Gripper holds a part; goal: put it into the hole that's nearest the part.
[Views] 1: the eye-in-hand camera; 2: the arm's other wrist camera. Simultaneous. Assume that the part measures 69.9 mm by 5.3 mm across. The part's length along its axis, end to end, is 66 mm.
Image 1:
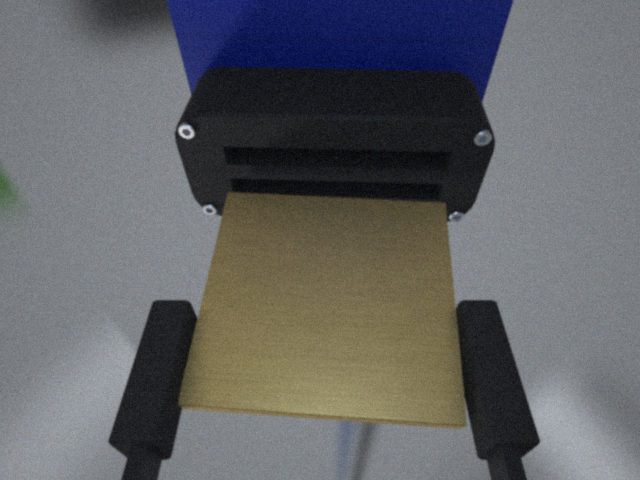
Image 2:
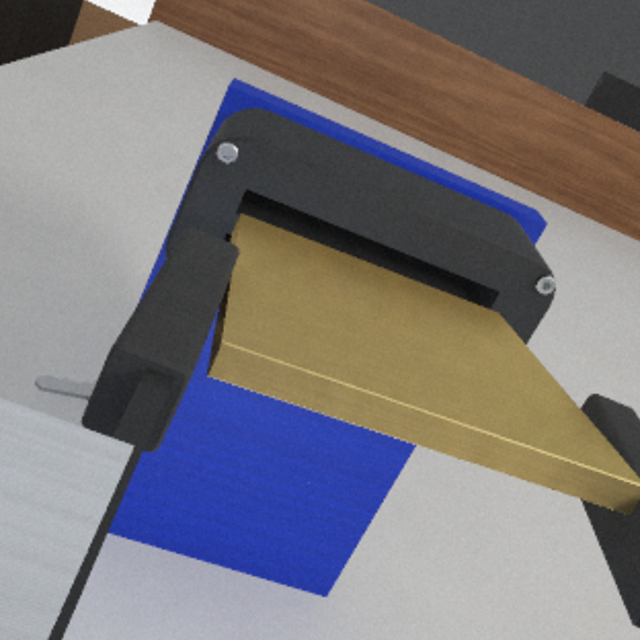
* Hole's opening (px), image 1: (335, 189)
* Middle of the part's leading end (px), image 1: (335, 202)
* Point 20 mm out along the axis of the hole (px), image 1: (334, 232)
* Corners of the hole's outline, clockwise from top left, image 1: (229, 178), (443, 183), (439, 199), (233, 193)
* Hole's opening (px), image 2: (372, 254)
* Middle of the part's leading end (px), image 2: (371, 274)
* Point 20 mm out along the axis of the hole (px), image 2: (377, 294)
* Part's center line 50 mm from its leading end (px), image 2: (417, 379)
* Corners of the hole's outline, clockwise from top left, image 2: (246, 188), (500, 292), (487, 313), (235, 213)
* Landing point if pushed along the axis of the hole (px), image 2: (369, 259)
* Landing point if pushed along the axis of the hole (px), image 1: (336, 185)

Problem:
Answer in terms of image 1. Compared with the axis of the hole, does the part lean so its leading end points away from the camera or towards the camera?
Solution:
Towards

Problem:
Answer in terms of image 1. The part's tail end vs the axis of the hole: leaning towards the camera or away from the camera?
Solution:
Away

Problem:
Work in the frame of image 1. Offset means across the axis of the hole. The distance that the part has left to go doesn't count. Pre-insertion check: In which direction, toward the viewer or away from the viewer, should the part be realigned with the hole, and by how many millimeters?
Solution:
Away from the viewer, 1.6 mm

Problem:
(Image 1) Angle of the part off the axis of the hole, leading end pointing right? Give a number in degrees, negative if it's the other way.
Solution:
2

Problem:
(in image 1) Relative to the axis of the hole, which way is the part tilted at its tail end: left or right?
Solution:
Left
